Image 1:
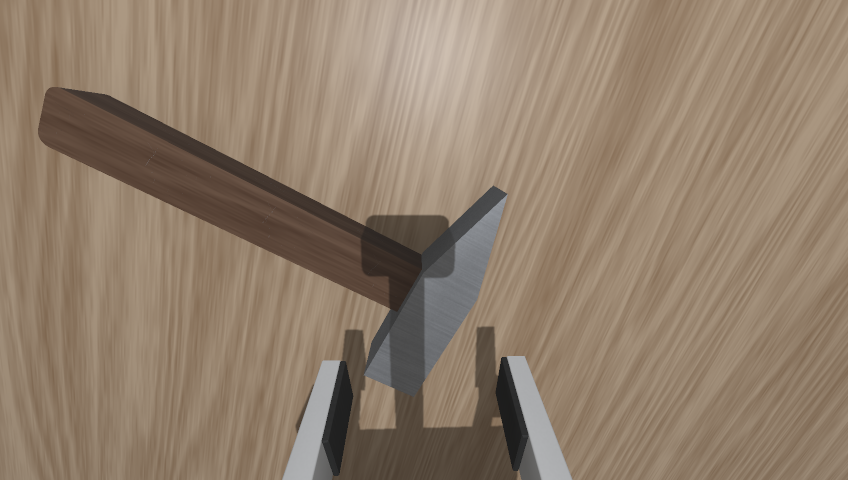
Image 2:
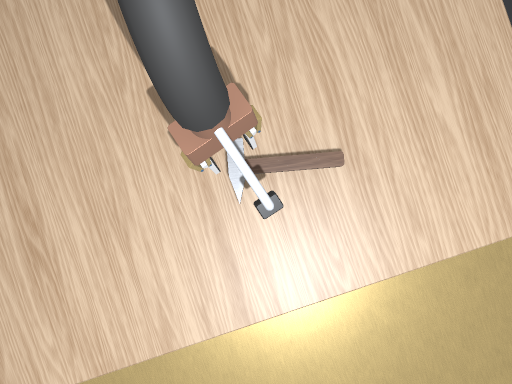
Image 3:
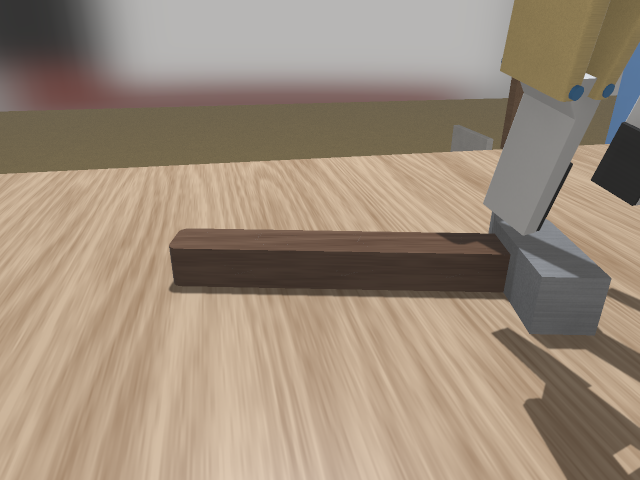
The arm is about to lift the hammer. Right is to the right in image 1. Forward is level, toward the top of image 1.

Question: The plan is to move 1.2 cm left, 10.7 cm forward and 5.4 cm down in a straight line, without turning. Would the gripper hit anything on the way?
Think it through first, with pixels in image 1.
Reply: Path of the gripper's tip: (424, 376) to (396, 115)
Height above the table: 5.0 cm to -0.4 cm
After 4.5 cm, a finger hits the hammer at (482, 280).
Answer: Yes.
